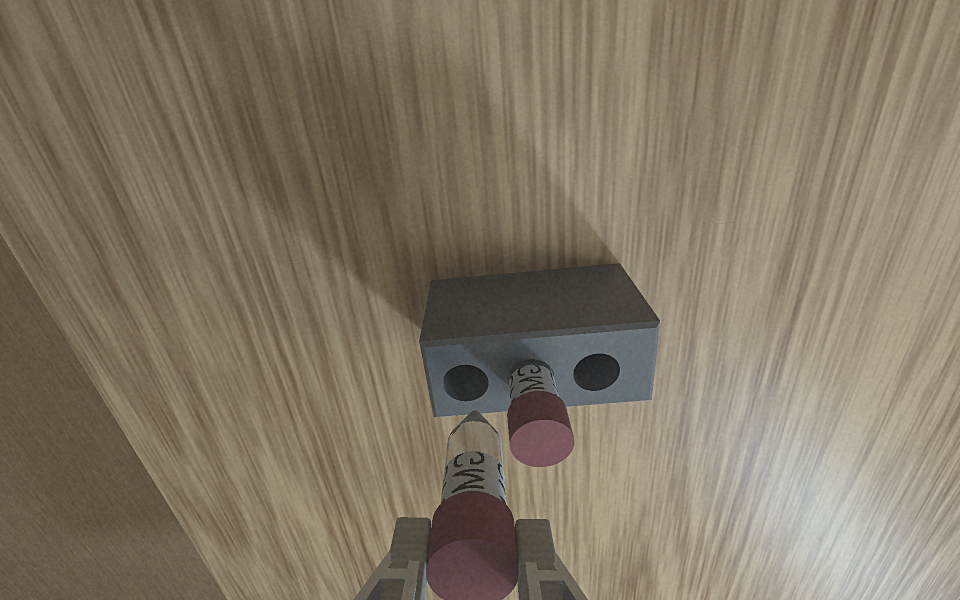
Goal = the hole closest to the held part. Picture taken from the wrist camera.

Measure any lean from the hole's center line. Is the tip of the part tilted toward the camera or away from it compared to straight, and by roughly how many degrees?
Away from the camera, 8.2°
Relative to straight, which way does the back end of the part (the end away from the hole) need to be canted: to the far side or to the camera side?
Far side
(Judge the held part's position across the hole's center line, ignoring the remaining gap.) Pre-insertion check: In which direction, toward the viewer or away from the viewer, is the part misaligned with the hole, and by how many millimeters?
Toward the viewer, 1.3 mm
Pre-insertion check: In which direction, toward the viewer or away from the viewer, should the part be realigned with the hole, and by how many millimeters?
Away from the viewer, 1.3 mm
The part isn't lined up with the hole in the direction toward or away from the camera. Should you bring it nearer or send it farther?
Farther
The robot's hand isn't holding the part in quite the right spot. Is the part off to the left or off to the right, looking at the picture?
It's off to the right.
